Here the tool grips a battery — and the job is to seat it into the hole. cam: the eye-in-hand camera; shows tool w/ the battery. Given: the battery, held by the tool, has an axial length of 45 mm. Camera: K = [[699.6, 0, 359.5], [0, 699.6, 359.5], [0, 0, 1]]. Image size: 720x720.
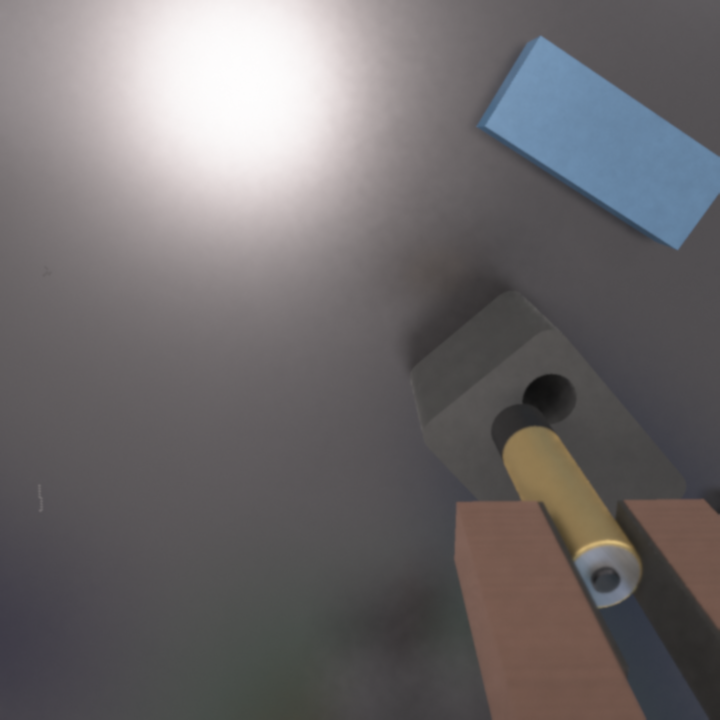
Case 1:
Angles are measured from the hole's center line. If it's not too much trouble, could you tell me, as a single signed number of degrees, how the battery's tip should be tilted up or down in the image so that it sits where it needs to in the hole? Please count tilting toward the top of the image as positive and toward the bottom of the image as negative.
-2°

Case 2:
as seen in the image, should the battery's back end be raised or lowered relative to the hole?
it should be raised.

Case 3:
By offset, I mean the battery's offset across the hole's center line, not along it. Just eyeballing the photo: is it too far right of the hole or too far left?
It's too far left.

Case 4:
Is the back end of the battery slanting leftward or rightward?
It slants rightward.

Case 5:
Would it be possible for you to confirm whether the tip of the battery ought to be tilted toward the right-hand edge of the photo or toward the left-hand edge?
It ought to be tilted toward the right-hand edge.

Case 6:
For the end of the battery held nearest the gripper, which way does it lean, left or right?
right

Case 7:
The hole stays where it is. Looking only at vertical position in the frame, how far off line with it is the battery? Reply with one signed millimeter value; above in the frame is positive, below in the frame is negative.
+1.1 mm

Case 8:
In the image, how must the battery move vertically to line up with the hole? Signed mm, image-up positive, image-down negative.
-1.1 mm
